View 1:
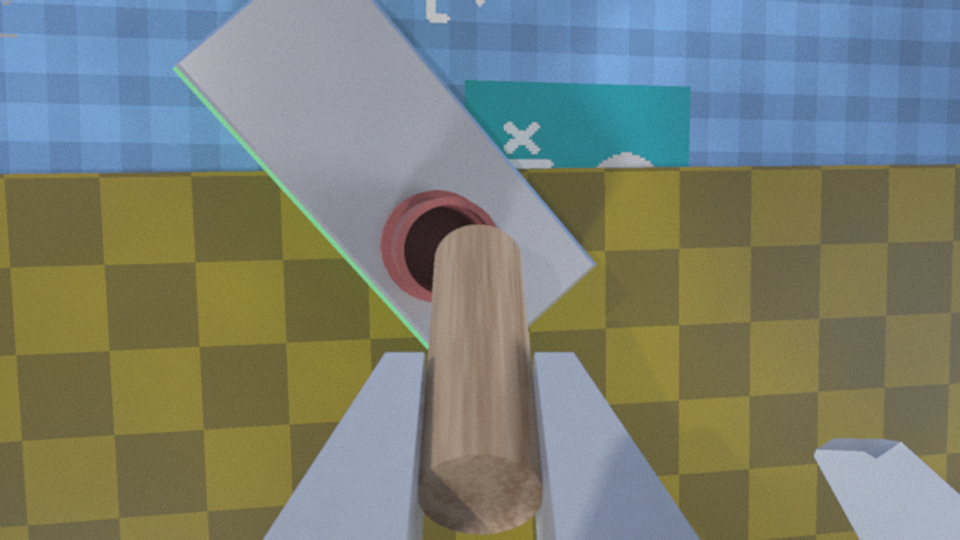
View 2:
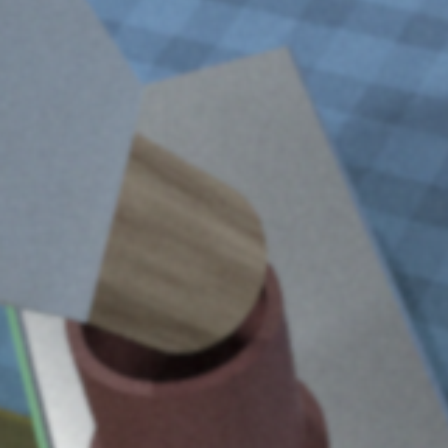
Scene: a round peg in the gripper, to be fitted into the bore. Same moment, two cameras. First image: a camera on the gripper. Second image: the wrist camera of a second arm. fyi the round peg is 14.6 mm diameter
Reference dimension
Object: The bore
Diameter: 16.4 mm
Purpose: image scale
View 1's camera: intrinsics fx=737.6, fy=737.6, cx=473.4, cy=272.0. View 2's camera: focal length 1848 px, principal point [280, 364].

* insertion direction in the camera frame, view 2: [0.12, 0.63, 0.77]
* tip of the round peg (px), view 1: [478, 261]
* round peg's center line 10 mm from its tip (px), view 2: [124, 234]
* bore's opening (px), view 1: [449, 250]
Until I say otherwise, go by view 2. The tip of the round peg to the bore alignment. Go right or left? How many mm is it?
left, 2.0 mm
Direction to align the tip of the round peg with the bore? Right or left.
left
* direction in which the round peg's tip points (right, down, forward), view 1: [0.00, -0.58, 0.81]
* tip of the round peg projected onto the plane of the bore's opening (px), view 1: [470, 258]
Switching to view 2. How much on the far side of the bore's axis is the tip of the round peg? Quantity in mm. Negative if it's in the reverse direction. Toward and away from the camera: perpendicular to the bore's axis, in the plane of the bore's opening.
-3.5
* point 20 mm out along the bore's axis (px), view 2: [131, 142]
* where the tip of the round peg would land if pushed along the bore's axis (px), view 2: [203, 333]
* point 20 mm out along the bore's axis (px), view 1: [465, 256]
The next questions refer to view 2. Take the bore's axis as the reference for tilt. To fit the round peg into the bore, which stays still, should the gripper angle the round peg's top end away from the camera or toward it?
Angle the top end 22 degrees away from the camera.
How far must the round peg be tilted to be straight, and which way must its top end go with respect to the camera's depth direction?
22 degrees, top end away from the camera
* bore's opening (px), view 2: [173, 309]
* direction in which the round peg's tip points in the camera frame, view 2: [0.44, 0.19, 0.88]
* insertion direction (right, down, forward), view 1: [-0.16, -0.07, 0.99]
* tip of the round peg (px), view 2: [187, 264]
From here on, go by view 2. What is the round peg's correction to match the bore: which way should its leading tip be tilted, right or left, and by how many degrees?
Left, 25 degrees
